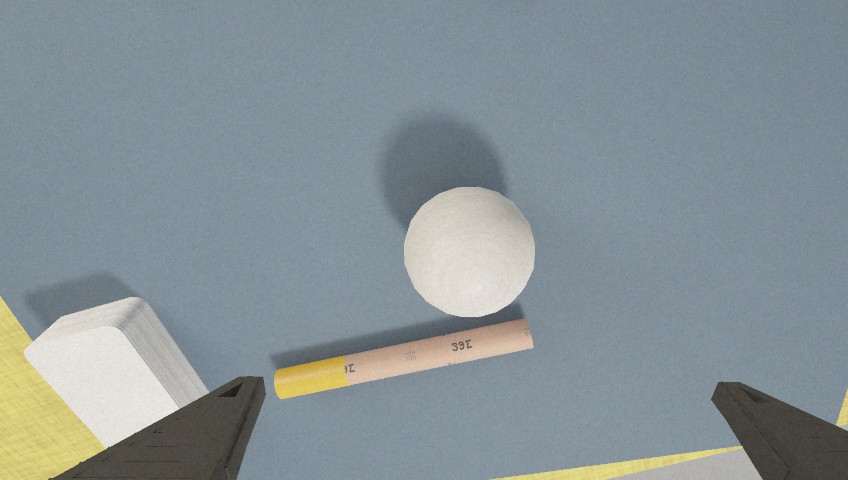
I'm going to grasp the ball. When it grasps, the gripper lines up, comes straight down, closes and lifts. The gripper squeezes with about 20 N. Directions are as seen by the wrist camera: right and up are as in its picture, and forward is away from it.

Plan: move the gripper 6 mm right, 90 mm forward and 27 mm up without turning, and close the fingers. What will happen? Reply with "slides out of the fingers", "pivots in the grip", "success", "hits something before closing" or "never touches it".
success

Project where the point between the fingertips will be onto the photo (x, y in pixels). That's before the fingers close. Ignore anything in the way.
[477, 258]

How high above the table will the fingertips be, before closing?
33 mm

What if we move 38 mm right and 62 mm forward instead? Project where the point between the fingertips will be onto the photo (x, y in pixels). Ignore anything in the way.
[571, 335]
